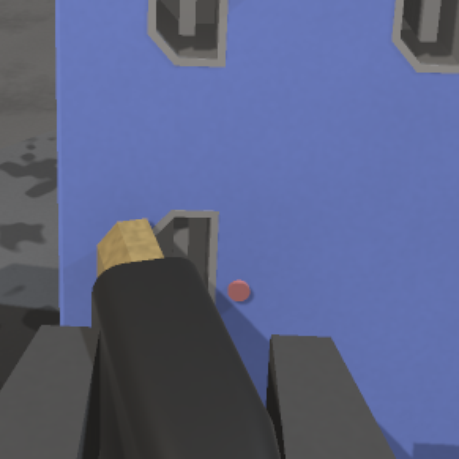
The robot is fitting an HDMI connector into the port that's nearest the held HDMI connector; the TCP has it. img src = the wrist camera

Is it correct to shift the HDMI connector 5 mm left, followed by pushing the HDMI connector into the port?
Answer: No. That move goes the wrong way. Swing the HDMI connector's rear end 16 degrees left, pivoting on its tip. Move the HDMI connector 5 mm right. Then guide it straight in.

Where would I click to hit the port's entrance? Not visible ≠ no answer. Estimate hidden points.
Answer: [179, 287]

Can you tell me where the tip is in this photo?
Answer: [120, 287]

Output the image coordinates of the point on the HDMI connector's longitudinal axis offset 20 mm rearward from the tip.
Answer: [179, 456]

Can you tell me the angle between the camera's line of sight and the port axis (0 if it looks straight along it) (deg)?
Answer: 35 degrees

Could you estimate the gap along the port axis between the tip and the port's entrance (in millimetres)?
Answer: 1 mm

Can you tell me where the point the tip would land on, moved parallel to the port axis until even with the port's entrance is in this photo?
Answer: [121, 282]
